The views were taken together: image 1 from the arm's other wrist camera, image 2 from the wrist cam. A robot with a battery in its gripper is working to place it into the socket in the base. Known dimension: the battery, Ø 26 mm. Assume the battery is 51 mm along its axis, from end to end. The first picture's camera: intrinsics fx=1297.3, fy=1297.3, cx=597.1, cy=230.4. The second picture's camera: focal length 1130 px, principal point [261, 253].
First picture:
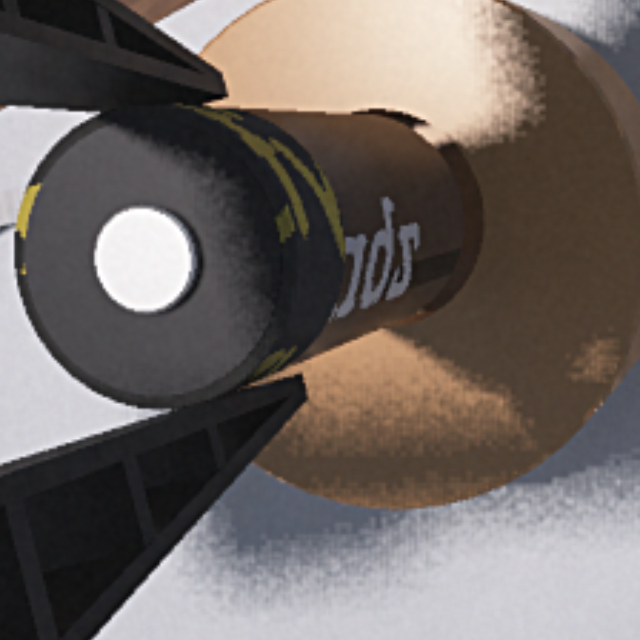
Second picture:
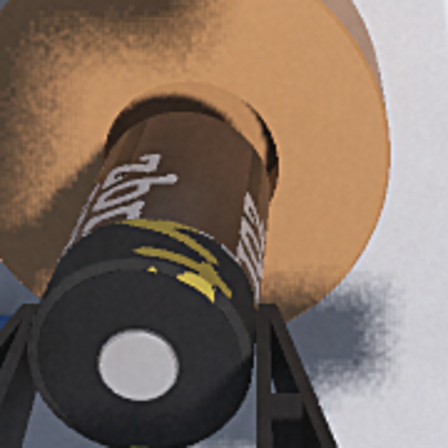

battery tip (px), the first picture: [362, 220]
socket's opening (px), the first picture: [378, 219]
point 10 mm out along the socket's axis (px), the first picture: [349, 224]
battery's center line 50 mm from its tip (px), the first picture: [150, 258]
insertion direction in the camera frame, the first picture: [0.18, -0.07, 0.98]
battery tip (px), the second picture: [185, 191]
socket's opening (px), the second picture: [190, 166]
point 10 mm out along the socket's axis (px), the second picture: [184, 190]
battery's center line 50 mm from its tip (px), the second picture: [139, 361]
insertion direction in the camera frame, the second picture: [0.05, -0.44, 0.90]
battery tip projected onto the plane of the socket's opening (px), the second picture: [191, 171]
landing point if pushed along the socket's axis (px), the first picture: [384, 216]

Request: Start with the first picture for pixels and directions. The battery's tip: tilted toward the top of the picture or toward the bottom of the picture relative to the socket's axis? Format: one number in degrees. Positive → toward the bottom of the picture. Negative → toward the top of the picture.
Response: 0

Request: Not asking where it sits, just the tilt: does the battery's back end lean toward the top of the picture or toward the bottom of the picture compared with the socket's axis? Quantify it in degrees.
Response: 0°

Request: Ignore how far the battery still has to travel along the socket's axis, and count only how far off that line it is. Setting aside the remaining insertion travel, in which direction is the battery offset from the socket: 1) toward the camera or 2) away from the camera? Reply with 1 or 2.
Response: 1

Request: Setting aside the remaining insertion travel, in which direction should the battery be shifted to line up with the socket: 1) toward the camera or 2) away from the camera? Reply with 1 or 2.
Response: 2

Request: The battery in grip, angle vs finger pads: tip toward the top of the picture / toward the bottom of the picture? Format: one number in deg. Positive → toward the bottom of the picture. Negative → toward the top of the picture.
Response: -3

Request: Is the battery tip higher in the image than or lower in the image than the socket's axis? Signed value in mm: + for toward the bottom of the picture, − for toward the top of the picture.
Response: 0
